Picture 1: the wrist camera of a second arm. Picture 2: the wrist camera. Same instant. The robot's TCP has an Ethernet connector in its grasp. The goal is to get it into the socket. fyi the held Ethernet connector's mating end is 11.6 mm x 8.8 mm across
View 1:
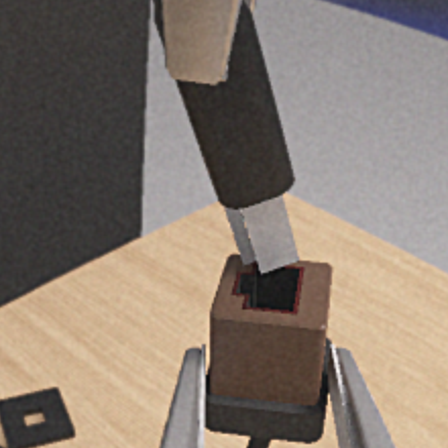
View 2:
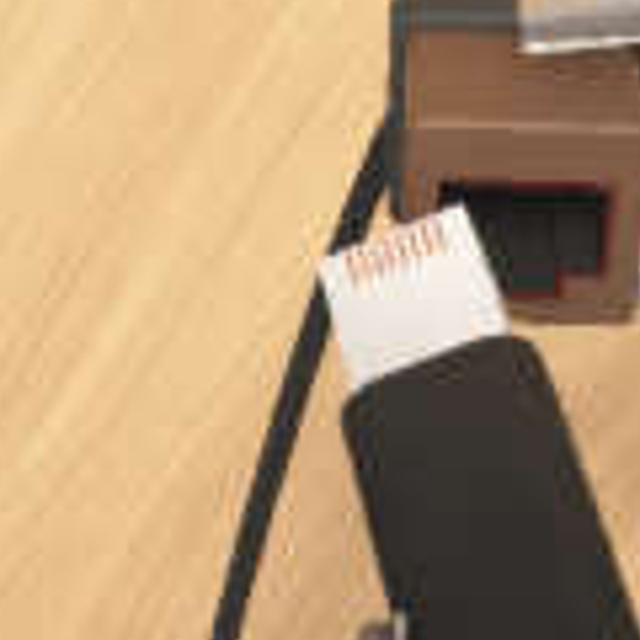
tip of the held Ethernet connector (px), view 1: (271,246)
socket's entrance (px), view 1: (274,287)
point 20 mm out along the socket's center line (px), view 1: (280,172)
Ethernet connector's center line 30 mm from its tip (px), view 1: (226,96)
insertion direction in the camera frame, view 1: [0.00, 0.78, 0.63]
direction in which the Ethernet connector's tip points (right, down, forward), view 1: [0.26, 0.62, 0.74]
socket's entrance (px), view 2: (524,229)
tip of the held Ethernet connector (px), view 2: (402,257)
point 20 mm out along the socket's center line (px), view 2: (535,380)
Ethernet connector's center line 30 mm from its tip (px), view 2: (501,572)
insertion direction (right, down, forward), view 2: [0.00, -0.69, 0.73]
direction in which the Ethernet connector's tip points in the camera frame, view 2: [-0.22, -0.82, 0.53]
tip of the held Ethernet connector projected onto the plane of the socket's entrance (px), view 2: (403,244)
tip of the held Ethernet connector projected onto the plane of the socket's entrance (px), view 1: (271,256)

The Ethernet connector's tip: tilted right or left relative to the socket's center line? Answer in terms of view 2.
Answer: left

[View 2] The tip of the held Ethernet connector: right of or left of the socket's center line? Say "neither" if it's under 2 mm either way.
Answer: left

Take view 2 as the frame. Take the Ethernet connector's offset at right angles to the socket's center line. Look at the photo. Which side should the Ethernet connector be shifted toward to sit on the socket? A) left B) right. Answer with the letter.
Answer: B

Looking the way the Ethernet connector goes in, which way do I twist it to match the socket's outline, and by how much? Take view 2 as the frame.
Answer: Clockwise, 21°

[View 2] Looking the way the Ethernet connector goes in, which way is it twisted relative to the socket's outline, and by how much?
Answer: Counterclockwise, 21°

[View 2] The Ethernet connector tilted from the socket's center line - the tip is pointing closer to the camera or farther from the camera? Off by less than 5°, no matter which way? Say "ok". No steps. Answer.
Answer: closer

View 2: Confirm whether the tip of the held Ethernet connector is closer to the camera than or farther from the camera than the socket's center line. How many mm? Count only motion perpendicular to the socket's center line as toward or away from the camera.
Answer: farther, 1.1 mm

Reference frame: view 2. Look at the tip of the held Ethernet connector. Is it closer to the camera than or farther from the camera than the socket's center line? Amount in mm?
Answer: farther, 1.1 mm
